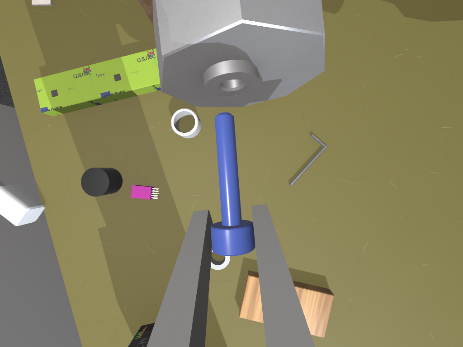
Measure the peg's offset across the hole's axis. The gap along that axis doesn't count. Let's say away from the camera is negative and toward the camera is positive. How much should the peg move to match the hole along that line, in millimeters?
+9.7 mm
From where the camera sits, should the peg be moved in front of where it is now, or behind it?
in front
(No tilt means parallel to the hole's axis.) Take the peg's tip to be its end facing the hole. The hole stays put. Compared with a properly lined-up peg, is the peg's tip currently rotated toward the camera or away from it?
The tip is rotated 3° away from the camera.
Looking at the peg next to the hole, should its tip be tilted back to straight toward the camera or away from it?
Its tip should be tilted back toward the camera.
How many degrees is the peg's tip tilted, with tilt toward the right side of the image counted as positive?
2°
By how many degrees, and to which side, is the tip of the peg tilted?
2° to the right
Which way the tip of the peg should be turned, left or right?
It should be turned to the left.
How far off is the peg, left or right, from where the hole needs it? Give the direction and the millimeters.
4.9 mm left
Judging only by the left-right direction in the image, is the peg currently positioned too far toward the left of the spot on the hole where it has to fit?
Yes
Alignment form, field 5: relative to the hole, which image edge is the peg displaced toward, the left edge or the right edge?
Left edge
